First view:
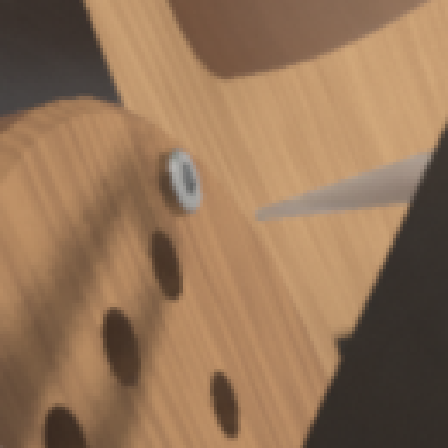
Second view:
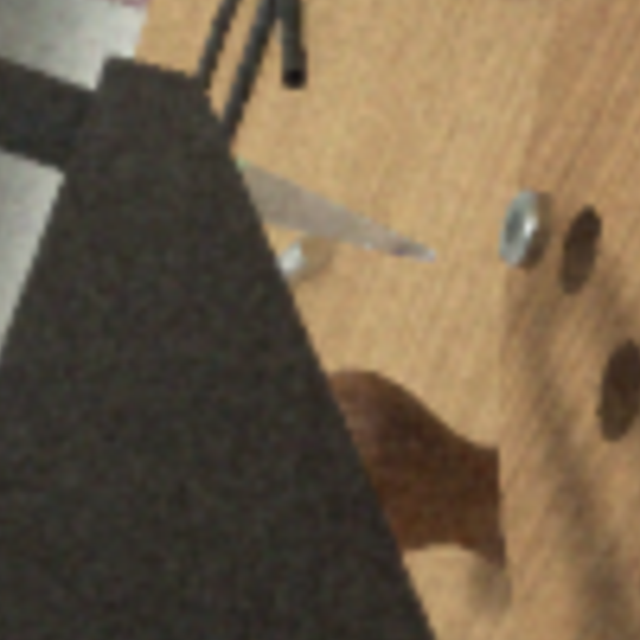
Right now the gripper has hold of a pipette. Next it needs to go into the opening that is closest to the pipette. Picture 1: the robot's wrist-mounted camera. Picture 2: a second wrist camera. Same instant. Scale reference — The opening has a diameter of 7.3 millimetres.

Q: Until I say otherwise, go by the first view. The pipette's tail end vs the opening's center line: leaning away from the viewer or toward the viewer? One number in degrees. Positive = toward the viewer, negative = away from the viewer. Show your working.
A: Tip at (256, 215)
10 mm back along its center line: (359, 192)
If it were straight, that would be at (356, 189)
The difference has a component of 1.9 px away from the viewer
At about 2.51 px/mm, that's 1.9 / 2.51 = 0.8 mm
Its tail end leans asin(0.8 / 10) = 5° that way, so its tip points toward the viewer
Final answer: -5
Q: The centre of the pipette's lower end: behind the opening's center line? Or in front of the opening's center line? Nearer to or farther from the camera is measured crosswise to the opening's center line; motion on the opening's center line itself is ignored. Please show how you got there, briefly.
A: The first view: tip at (256, 215), opening at (166, 265)
The second view: tip at (433, 257), opening at (579, 250)
Let g be the gap along the axis, d the offset away from the first view's camera, and s the offset downward in the first view
s ≈ -2.6 mm
In the first view it looks 9.4 mm out along the axis: 0.93 g + 0.37 d = 9.4
In the second view it looks 3.4 mm across the axis (down is positive): -0.8 d - 0.6 s = 3.4
Solving: g = 11.0 mm, d = -2.3 mm
Final answer: in front
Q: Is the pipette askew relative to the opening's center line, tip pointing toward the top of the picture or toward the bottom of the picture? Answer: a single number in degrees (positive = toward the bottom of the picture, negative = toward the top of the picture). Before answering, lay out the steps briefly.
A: Tip at (256, 215)
10 mm back along its center line: (359, 192)
If it were straight, that would be at (356, 189)
The difference has a component of 3.0 px toward the bottom of the picture
At about 10.85 px/mm, that's 3.0 / 10.85 = 0.3 mm
Its tail end leans asin(0.3 / 10) = 2° that way, so its tip points toward the top of the picture
Final answer: -2
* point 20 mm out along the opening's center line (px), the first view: (358, 217)
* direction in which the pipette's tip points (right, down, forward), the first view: [-0.97, 0.22, 0.02]
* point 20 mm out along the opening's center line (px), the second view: (337, 185)
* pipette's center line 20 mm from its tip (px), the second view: (192, 171)
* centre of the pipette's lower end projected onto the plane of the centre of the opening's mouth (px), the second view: (565, 292)
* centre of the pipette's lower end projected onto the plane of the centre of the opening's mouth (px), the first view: (151, 242)
